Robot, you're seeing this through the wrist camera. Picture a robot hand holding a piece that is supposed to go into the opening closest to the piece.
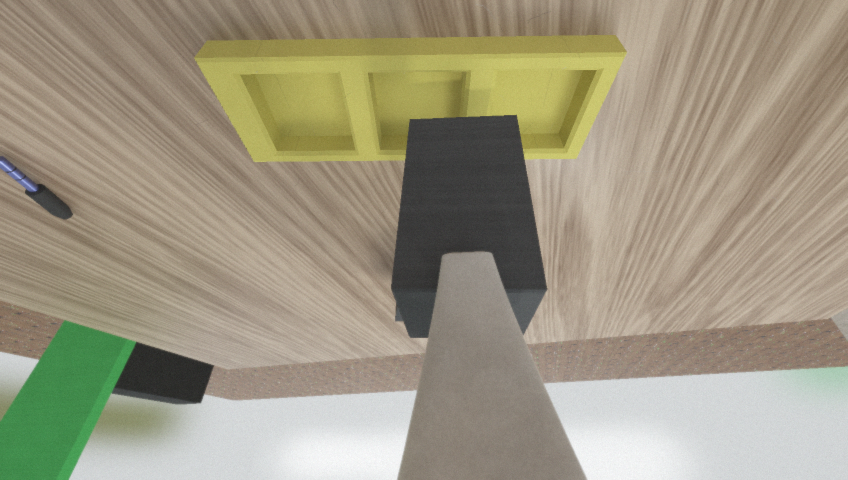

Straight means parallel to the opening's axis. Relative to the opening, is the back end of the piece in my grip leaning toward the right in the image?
No

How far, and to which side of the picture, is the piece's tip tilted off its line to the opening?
3° to the right

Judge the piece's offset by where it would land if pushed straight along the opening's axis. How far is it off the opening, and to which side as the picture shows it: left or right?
21.0 mm to the right

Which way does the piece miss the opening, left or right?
right

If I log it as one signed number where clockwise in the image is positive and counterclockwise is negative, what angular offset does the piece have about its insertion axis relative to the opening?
-4°

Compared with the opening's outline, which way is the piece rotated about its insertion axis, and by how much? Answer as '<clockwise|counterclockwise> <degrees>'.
counterclockwise 4
